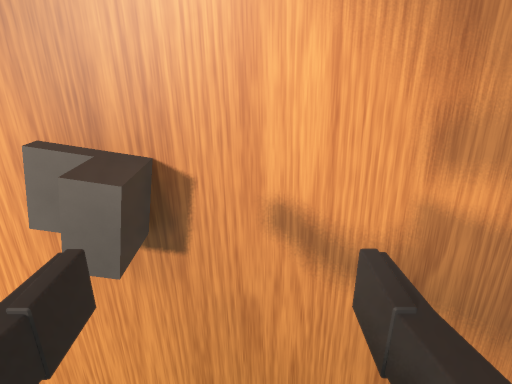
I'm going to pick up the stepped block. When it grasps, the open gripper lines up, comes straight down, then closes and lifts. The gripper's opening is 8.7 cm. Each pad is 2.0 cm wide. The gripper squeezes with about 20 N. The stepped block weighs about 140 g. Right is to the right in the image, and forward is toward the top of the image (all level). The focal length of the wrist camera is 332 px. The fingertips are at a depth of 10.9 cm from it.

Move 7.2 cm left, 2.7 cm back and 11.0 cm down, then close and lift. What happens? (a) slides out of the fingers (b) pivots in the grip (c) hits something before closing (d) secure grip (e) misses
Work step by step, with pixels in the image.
Open fingertips: [65, 214] and [195, 214]
Their height above the table: 2.2 cm
Way in: clear.
The fingers overlap it by 3.6 cm from their tips.
Width at the pads: 3.3 cm
Once gripped, the pads press on it head-on.
Weight: about 140 g
Center of mass: [98, 204], 1.3 cm horizontally from the middle of where it's gripped
The pads can hold that.
Answer: d

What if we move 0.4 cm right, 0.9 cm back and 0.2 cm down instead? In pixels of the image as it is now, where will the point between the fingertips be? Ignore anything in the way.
[237, 298]
